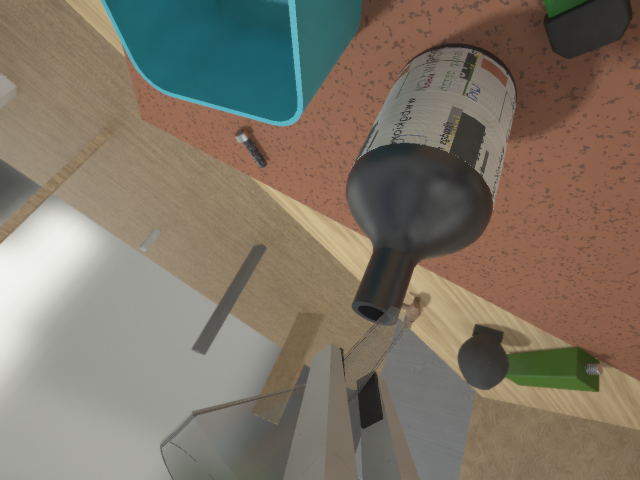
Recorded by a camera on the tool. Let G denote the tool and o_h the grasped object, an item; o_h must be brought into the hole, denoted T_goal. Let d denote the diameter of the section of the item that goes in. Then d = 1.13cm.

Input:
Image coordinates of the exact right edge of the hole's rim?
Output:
(389, 320)
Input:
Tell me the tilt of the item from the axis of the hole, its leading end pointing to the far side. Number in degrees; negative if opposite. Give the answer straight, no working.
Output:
4.6
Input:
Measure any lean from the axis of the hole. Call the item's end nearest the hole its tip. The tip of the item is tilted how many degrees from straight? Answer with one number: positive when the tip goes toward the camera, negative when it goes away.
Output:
-4.6°
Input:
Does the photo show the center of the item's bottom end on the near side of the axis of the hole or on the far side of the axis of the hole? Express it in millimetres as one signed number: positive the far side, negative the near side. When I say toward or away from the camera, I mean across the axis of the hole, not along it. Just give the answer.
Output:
-11
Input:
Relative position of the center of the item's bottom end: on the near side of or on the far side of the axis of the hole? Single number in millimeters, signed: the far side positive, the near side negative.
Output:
-11
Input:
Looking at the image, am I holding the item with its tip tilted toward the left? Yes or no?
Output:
No
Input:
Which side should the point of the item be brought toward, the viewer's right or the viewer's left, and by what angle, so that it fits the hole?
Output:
The viewer's left, 19.3°
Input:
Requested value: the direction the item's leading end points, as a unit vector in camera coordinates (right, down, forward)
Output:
[0.68, -0.60, 0.43]
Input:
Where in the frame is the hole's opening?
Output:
(373, 314)
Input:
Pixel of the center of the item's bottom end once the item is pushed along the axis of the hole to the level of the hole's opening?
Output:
(401, 311)
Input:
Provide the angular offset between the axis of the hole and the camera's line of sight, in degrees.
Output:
68.9°
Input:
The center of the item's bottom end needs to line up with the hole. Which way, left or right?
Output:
left
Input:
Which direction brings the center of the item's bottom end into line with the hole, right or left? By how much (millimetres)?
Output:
left, 9 mm
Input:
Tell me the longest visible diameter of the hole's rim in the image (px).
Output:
34 px
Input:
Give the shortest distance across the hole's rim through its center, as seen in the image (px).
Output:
12 px
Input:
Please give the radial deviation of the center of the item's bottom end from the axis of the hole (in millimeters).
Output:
15 mm
